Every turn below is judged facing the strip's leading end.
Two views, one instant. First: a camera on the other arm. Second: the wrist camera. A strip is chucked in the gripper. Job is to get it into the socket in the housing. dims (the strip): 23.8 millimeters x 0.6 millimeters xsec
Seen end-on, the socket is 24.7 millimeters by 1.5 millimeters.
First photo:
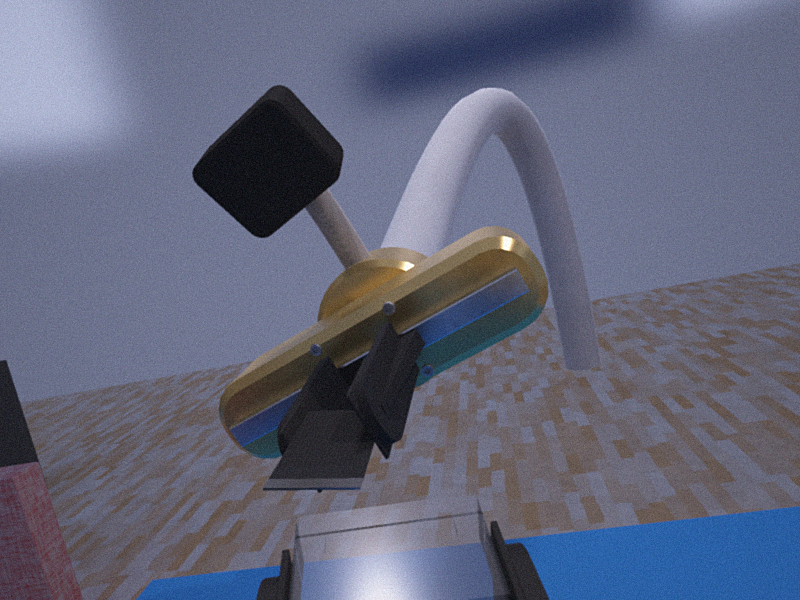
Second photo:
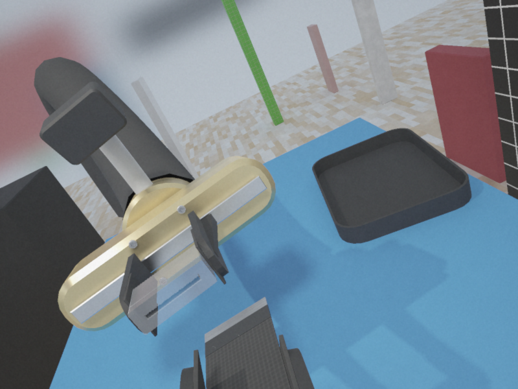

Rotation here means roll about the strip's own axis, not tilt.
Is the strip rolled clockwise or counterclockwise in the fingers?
Clockwise
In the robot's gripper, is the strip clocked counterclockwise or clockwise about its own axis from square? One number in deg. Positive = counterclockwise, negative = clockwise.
-27
